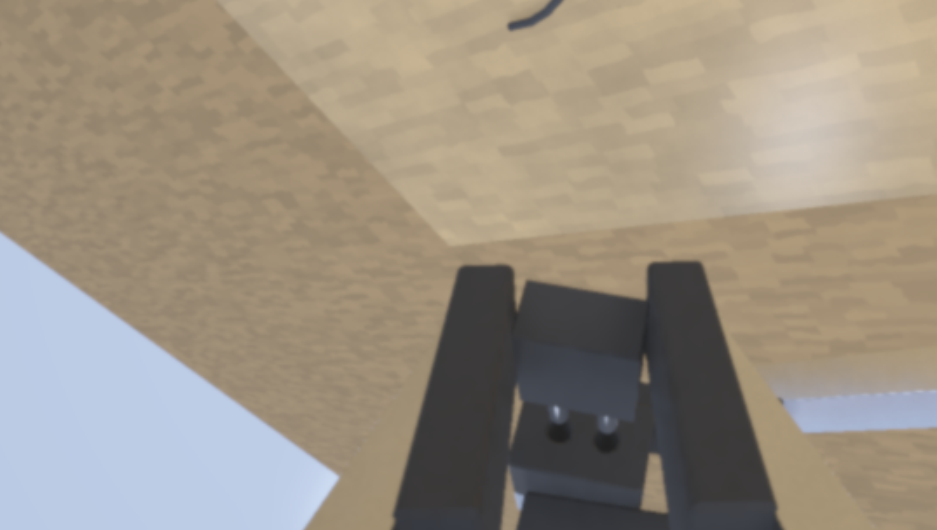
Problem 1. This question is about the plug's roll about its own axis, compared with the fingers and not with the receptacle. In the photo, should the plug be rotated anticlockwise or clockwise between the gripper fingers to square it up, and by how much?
It should be rotated 13° anticlockwise between the fingers.
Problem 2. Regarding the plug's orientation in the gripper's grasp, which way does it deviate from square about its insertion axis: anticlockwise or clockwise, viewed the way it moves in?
Clockwise
